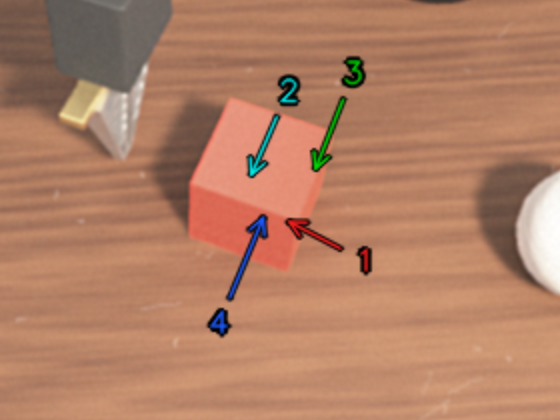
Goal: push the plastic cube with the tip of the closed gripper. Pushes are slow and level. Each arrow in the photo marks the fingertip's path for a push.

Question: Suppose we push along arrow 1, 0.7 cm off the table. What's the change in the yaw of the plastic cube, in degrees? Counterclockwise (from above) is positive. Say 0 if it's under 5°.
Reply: 0
